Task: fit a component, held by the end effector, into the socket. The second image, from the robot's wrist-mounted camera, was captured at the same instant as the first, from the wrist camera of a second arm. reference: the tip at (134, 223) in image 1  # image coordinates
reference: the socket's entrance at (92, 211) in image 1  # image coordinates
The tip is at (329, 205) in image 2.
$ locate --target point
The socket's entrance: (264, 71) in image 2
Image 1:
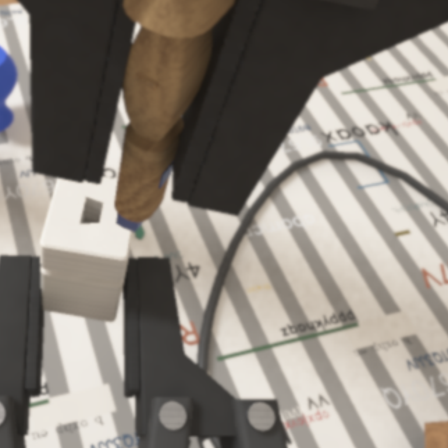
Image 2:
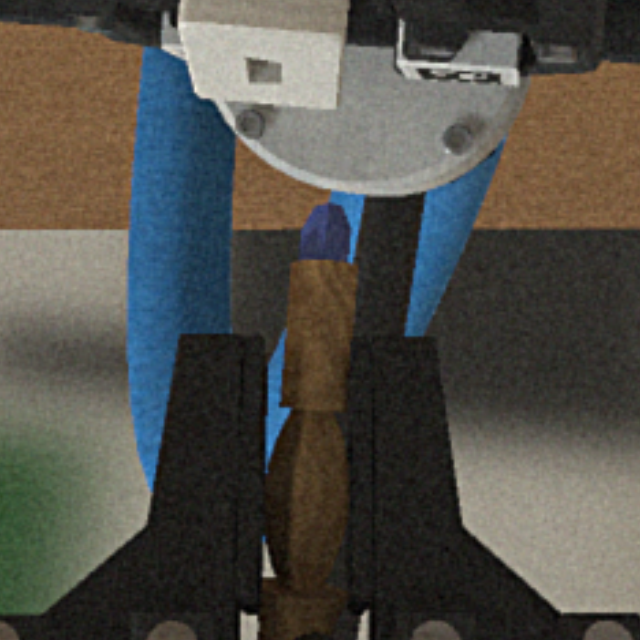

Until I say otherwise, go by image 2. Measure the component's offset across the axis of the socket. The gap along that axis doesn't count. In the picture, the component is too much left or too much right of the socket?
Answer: Too much right

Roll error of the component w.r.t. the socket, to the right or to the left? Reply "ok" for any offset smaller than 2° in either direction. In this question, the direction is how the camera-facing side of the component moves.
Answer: right

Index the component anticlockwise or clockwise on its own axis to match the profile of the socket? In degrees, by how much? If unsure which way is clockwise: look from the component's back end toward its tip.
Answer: 25° anticlockwise

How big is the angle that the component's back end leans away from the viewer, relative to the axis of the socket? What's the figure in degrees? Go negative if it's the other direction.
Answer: 5

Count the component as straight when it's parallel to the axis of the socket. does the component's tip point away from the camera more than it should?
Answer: no

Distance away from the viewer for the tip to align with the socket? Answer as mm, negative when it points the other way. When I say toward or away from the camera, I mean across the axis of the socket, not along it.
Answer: -9

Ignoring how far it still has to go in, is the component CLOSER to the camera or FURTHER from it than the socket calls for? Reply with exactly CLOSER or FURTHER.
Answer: FURTHER

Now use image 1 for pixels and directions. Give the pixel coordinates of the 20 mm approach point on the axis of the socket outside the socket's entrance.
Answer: (100, 127)

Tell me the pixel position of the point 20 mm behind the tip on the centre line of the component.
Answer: (152, 134)

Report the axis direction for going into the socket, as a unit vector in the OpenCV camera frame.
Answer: [-0.07, 0.62, 0.78]

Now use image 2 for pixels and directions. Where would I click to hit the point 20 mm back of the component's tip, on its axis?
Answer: (313, 397)

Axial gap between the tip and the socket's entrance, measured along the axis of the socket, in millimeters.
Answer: 10 mm

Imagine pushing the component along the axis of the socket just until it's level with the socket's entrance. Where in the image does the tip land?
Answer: (337, 112)

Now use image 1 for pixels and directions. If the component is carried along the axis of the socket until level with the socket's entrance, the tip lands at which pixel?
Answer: (126, 261)

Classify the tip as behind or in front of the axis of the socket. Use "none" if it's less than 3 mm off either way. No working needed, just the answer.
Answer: in front

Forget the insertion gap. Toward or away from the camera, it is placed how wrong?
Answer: Too much toward the camera
